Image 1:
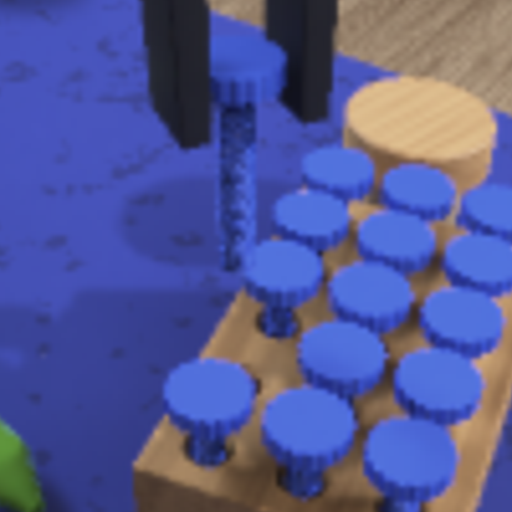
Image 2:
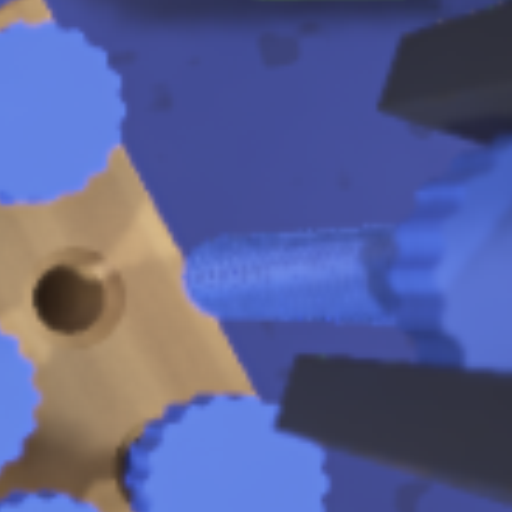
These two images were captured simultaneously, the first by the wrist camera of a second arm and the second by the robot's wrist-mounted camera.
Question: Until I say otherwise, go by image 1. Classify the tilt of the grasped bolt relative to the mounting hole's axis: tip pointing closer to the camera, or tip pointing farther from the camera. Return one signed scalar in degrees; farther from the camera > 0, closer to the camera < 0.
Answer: -2

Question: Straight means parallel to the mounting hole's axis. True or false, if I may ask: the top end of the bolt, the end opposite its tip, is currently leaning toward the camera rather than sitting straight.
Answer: False

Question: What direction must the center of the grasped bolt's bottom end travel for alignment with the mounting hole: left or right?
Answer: Right

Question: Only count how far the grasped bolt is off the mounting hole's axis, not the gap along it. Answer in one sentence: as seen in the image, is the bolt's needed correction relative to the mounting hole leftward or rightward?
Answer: Its needed correction is rightward.

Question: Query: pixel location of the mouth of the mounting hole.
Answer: [245, 382]

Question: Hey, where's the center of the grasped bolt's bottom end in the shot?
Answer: [237, 264]

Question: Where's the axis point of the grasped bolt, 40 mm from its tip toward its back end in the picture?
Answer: [236, 101]

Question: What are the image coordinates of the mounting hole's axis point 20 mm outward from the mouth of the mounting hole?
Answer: [247, 319]

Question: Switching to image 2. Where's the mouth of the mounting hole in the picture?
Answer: [73, 298]

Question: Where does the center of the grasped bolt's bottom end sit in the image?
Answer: [221, 276]

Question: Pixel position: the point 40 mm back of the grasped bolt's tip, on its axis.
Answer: [486, 274]

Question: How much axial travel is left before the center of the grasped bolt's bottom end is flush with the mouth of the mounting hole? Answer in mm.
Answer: 35.8 mm

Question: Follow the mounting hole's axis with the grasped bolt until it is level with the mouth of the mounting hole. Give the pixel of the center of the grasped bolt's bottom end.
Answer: [87, 281]

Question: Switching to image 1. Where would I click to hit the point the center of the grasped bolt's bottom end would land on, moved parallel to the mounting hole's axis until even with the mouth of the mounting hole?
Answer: [234, 382]
